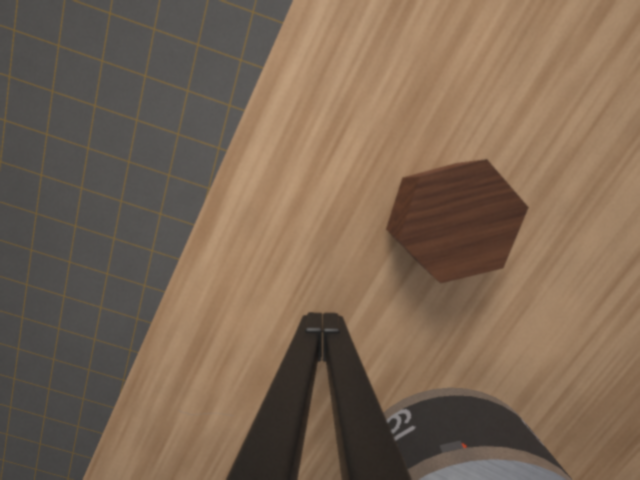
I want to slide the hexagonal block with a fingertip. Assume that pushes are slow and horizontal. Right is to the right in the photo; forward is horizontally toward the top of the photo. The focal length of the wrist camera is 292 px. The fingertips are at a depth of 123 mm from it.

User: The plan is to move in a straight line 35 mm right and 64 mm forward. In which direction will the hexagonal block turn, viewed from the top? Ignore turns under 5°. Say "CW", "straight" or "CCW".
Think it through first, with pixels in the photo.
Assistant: The push goes from (322, 327) to (416, 171).
In the photo, it goes mostly up.
The center of mass is at (449, 219). Projected to the push's height, it's at (443, 217).
The push's line passes left of the center of mass.
Pushing up, left of the center of mass, turns it clockwise.
Answer: CW
